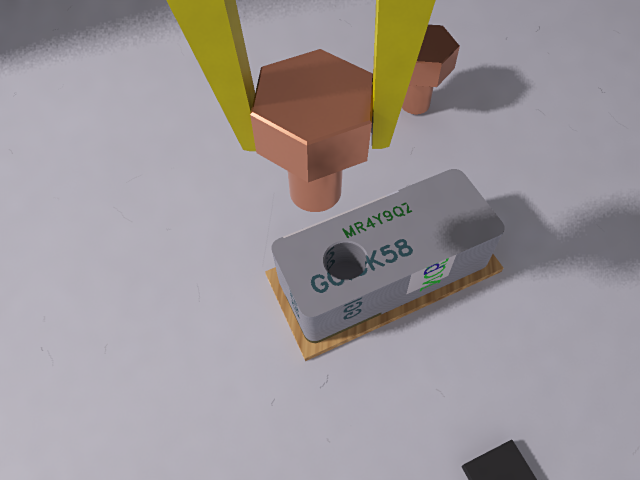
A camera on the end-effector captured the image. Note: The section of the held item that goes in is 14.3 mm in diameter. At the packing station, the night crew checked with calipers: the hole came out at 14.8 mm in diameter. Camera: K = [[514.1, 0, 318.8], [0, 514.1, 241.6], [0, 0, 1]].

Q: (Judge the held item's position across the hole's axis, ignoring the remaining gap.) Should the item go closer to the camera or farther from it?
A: Farther

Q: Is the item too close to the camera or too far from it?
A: Too close

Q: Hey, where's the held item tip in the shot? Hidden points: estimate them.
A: [315, 195]

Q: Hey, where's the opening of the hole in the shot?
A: [345, 259]

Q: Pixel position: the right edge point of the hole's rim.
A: [367, 259]

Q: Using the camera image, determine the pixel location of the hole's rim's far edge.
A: [344, 241]

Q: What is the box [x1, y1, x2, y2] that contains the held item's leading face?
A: [297, 180, 333, 210]

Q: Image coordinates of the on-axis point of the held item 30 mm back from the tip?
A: [314, 117]

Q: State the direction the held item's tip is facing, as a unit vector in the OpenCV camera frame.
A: [0.00, 0.52, 0.86]

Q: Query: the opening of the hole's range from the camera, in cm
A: 17.9 cm

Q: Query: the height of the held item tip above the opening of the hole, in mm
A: 40.9 mm

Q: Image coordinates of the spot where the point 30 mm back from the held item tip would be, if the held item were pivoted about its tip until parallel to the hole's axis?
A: [309, 117]

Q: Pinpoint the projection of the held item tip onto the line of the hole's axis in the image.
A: [346, 189]
